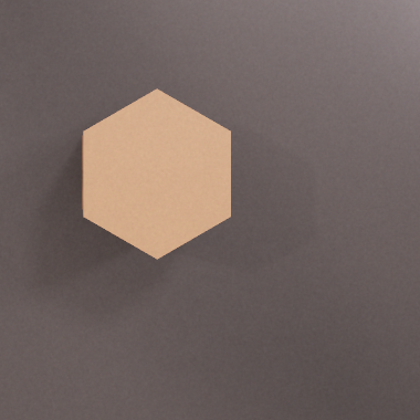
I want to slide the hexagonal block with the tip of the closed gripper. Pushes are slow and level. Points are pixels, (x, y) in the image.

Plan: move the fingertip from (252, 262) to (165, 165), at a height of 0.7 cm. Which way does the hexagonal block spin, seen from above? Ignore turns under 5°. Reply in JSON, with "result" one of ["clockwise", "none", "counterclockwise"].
{"result": "counterclockwise"}
